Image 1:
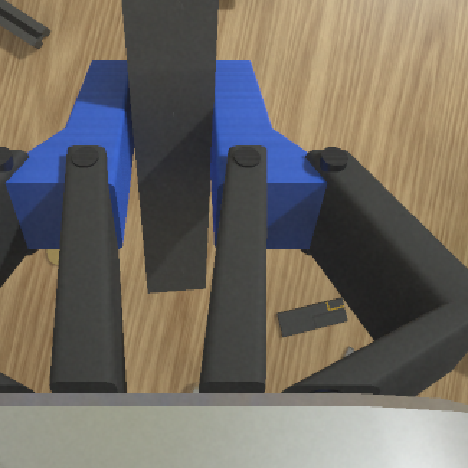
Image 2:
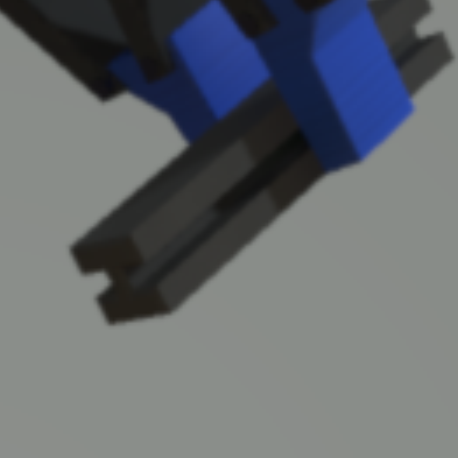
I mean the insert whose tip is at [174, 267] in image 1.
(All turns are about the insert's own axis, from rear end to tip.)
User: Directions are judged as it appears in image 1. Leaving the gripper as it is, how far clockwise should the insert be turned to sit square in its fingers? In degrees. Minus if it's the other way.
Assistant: 5
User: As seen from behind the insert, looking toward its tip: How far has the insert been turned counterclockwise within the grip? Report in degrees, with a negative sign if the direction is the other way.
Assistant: 5
